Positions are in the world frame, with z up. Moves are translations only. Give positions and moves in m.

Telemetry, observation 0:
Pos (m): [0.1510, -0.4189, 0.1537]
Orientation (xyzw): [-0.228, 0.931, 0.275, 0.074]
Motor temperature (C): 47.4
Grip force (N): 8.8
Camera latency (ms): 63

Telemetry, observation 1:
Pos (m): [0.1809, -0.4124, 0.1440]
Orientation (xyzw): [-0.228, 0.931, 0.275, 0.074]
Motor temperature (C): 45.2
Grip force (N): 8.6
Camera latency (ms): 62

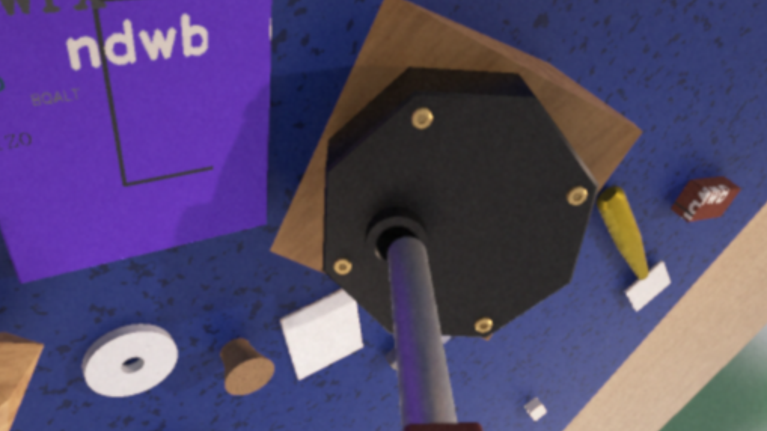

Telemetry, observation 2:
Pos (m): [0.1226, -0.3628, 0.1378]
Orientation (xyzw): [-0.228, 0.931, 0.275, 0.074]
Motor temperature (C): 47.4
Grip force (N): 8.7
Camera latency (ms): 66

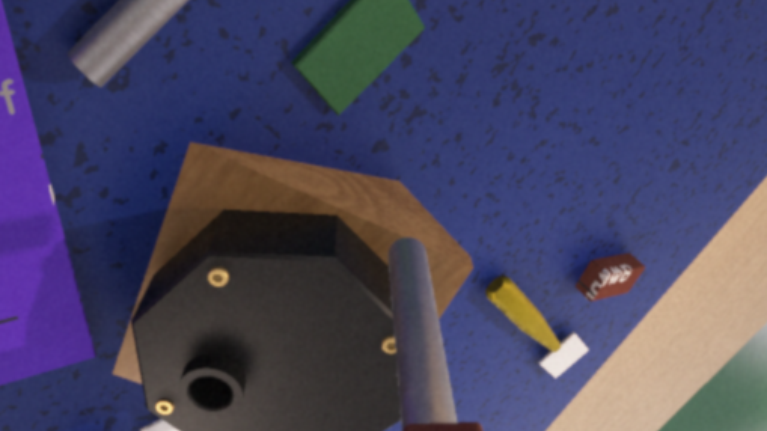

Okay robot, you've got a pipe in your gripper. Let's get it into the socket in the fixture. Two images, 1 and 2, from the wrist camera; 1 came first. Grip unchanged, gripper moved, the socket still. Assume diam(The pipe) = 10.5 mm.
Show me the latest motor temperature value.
47.4 C
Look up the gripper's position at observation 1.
[0.1809, -0.4124, 0.1440]
